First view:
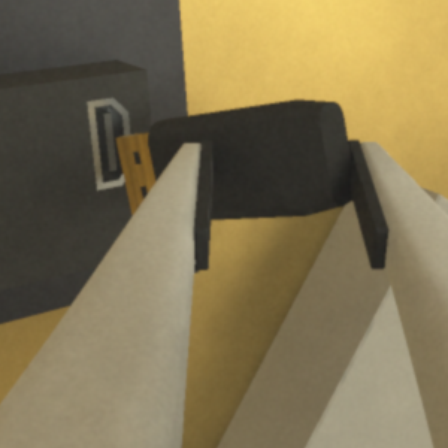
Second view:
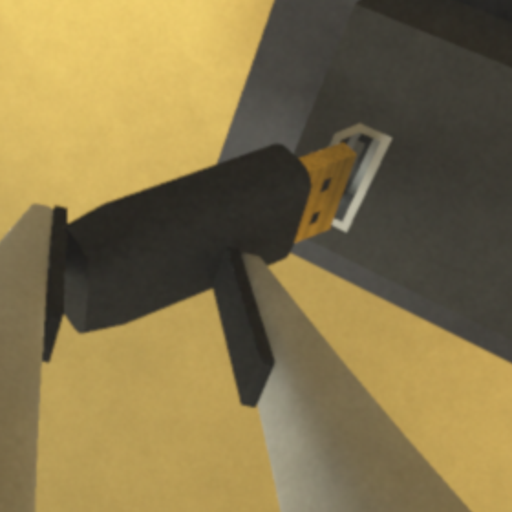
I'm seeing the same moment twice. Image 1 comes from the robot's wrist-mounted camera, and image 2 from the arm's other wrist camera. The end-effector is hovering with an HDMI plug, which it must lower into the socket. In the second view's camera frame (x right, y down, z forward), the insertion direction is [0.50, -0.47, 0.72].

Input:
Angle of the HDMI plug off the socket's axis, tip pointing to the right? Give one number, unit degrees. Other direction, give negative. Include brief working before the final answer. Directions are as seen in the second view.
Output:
Tip at (333, 182)
30 mm back along its center line: (151, 251)
If it were straight, that would be at (254, 286)
The difference has a component of 121.1 px to the left
At about 7.89 px/mm, that's 121.1 / 7.89 = 15.3 mm
Its back end leans asin(15.3 / 30) = 31° that way, so its tip points to the right
Answer: 31
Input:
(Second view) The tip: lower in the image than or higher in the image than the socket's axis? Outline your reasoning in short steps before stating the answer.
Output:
Tip at (333, 182), socket at (344, 175)
Gap along the axis ≈ 9.9 mm
Pushed straight in, it lands at (354, 155)
Its miss has a component of 21.7 px toward the top of the picture
Scale that way ≈ 6.2 px/mm
Offset = 21.7 / 6.2 = 3.5 mm
Answer: higher
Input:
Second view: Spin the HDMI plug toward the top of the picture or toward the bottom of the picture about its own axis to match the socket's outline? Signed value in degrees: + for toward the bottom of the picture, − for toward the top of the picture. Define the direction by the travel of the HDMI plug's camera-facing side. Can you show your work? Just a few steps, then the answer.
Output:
Across its tip, its midline runs from (323, 172) to (344, 192)
Matched to the socket, that would run from (323, 172) to (344, 192)
So it's rolled about 0°
Answer: 0
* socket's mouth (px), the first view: (111, 143)
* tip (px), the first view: (131, 174)
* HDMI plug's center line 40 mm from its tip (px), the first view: (328, 155)
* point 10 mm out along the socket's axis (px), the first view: (130, 154)
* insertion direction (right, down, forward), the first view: [-0.46, -0.24, 0.85]
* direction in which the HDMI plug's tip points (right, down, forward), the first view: [-0.81, 0.07, 0.59]
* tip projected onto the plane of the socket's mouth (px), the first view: (113, 161)
